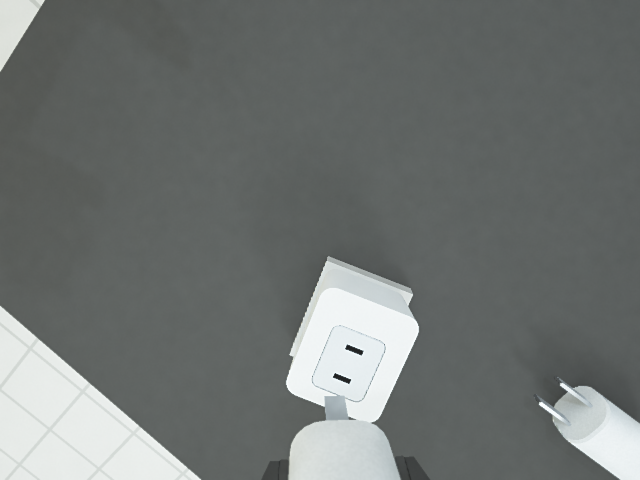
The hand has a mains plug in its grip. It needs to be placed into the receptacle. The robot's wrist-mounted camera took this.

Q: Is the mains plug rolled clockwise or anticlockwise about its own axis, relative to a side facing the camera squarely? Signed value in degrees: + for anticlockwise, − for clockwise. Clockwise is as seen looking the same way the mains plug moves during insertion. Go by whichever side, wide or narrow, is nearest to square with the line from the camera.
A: -6

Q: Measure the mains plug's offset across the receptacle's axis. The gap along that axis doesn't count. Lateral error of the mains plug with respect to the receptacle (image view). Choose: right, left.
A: Left

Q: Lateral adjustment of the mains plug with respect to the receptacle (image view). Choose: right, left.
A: Right

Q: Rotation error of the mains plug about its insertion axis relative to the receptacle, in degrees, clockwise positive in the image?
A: -22

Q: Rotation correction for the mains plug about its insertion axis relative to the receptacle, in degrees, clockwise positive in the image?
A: +22

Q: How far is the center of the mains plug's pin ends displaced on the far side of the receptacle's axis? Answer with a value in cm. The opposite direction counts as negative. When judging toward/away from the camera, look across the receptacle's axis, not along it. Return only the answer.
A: 0.39

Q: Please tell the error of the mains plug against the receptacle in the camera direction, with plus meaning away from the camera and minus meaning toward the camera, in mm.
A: +3.9 mm

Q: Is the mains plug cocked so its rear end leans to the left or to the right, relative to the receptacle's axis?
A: Right

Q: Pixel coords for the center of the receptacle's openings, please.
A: [348, 364]

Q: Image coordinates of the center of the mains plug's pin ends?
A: [334, 415]

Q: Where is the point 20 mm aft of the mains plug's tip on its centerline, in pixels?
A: [340, 463]

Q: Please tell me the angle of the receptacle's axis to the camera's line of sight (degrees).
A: 26°

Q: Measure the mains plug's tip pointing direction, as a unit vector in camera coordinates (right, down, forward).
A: [-0.03, -0.18, 0.98]

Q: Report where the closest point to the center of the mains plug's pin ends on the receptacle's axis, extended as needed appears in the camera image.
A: [349, 404]

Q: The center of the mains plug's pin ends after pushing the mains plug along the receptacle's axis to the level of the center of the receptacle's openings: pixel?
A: [336, 373]

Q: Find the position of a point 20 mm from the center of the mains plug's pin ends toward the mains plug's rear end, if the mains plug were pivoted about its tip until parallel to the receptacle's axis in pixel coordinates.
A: [332, 461]

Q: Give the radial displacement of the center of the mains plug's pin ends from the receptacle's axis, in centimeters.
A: 0.60 cm
